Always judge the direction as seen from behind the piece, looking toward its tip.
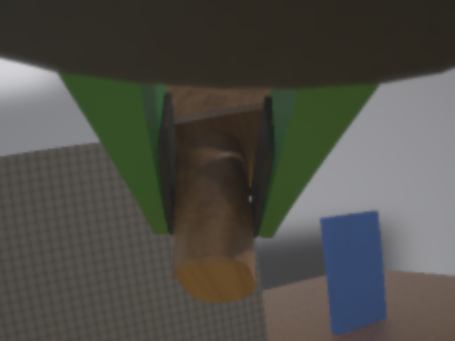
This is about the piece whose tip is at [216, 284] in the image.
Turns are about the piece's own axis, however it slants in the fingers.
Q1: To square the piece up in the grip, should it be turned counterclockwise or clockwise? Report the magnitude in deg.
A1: 15° counterclockwise
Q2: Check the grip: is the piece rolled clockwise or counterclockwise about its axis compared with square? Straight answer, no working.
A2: clockwise
